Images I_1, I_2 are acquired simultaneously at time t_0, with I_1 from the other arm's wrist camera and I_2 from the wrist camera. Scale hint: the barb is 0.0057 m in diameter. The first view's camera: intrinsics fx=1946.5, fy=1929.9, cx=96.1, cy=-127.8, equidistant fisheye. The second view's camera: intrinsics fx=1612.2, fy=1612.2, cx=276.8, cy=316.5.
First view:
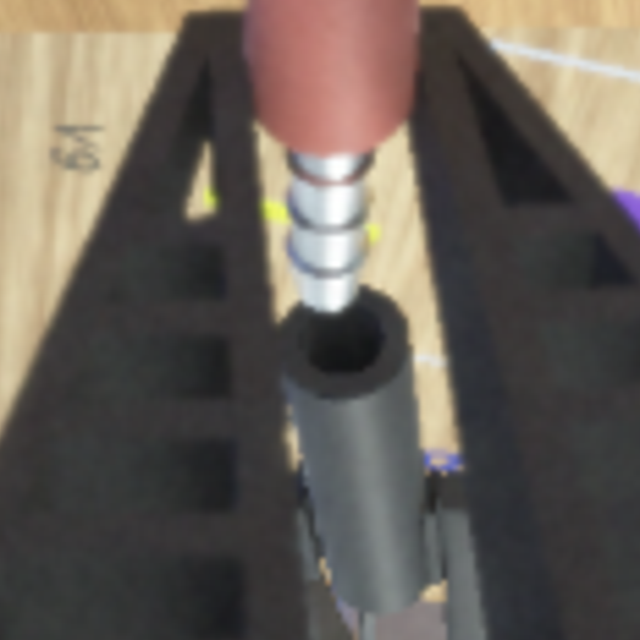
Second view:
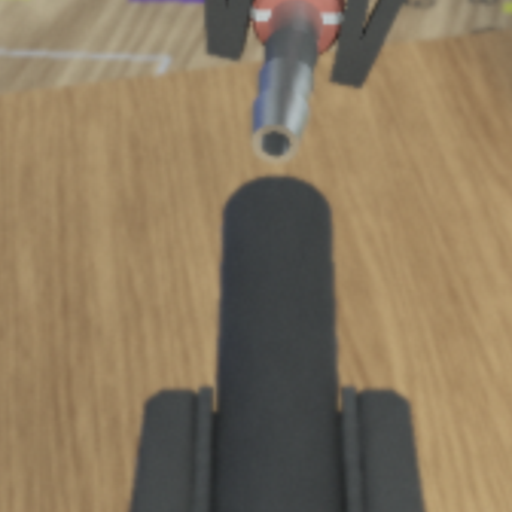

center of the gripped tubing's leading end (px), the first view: (342,338)
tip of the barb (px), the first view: (327,281)
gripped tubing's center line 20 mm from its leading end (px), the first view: (362,452)
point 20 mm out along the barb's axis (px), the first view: (323,410)
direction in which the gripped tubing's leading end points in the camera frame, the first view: [-0.18, -0.67, -0.72]
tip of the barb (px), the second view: (275,144)
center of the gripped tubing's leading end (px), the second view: (277,217)
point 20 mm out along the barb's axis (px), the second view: (251,280)
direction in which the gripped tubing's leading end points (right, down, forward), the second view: [0.00, -0.67, 0.74]
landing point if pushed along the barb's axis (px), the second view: (287,153)
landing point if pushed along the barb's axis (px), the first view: (345,270)
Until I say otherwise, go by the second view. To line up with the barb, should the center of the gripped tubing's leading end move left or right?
left
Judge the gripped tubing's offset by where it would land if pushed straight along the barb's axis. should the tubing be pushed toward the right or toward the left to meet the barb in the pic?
toward the left
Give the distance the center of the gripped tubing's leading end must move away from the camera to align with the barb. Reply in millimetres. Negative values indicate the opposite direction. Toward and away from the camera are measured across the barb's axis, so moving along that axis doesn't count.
-0.8
